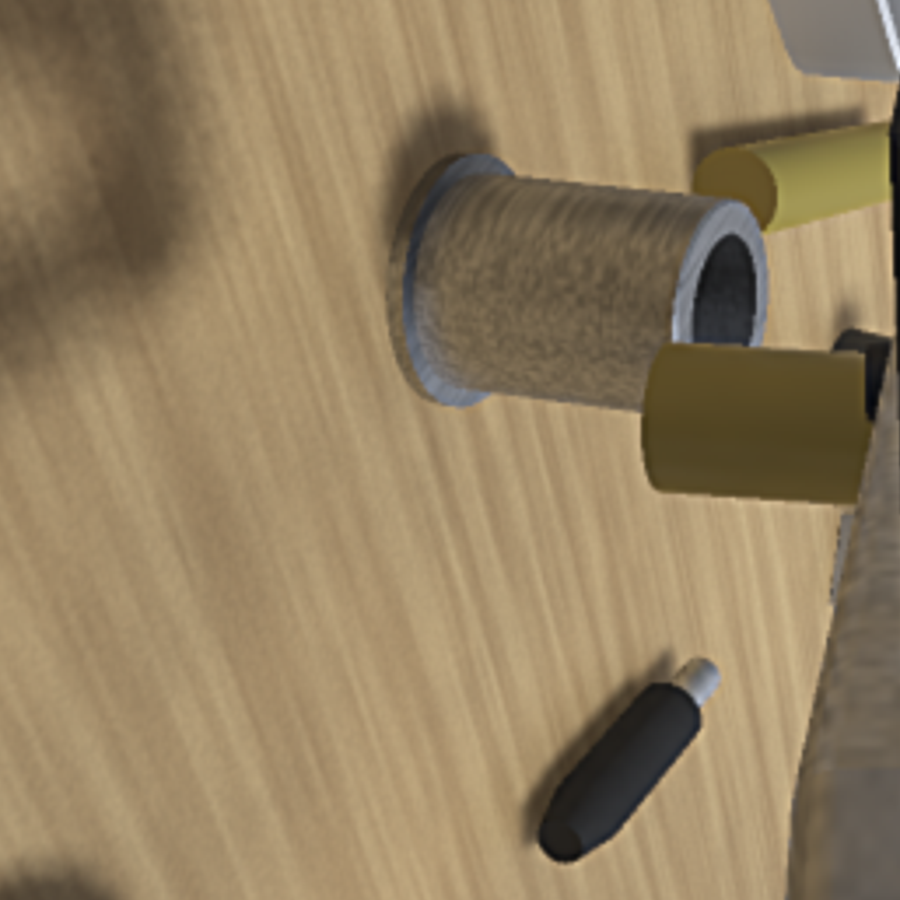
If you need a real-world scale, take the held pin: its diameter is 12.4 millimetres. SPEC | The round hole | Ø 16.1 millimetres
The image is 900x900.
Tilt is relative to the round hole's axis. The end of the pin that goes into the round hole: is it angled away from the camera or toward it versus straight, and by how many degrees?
Toward the camera, 7°

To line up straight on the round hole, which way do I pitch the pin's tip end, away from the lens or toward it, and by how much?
Away from the lens, 7°

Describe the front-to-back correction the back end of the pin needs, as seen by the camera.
Leaning toward the camera

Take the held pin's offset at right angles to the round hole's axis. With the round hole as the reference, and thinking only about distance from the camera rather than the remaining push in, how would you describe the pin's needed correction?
Further from the camera

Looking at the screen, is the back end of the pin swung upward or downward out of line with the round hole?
upward

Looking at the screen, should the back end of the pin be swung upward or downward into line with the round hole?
downward

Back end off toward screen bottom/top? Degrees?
Toward screen top, 4°

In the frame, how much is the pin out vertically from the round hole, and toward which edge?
10.2 mm, toward the bottom edge

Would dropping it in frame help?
No

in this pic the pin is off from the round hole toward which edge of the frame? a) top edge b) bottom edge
b
